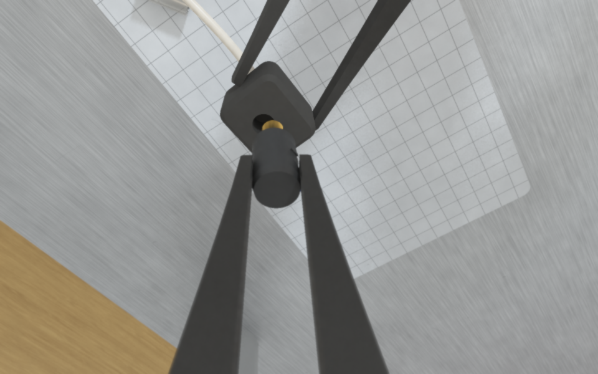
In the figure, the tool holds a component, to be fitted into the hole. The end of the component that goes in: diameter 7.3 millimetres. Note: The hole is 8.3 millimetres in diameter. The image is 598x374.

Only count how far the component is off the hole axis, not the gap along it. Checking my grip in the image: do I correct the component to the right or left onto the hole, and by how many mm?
Left, 3.1 mm

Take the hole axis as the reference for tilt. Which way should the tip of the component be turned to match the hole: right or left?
Right

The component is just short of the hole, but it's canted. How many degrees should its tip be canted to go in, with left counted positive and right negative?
-2.2°

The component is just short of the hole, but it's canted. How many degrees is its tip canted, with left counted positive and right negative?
+2.2°

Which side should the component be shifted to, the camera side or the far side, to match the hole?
The far side, 1.4 mm.

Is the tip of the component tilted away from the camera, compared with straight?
No

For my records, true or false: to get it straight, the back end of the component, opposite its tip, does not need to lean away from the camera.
True

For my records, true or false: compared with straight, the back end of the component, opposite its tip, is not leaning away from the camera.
False
